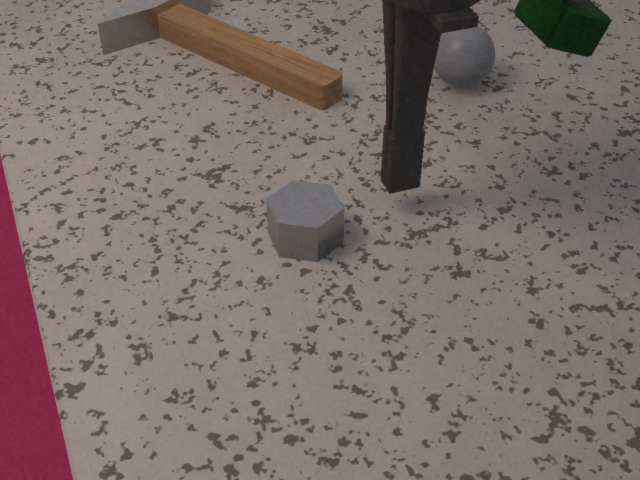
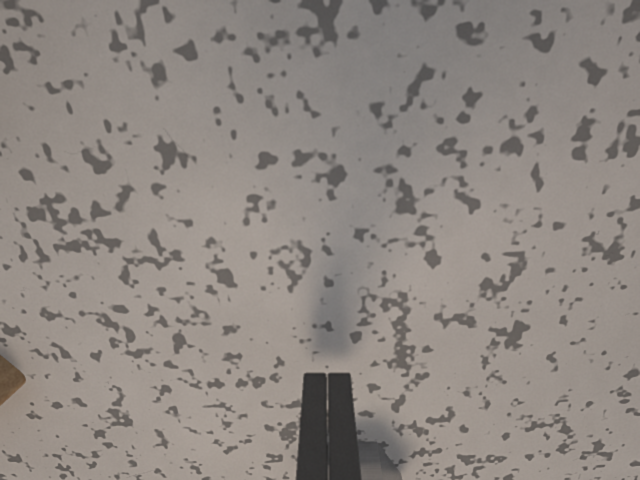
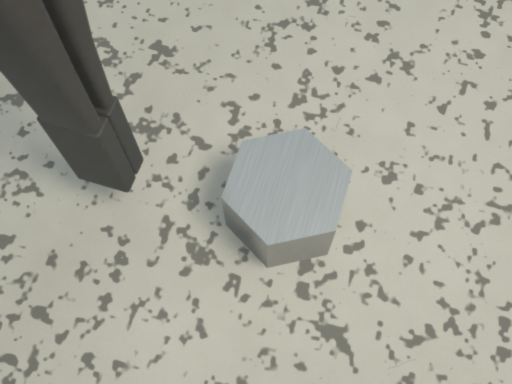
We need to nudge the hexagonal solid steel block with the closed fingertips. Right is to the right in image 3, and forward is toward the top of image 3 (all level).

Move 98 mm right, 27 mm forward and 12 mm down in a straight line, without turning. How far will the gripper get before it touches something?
About 40 mm
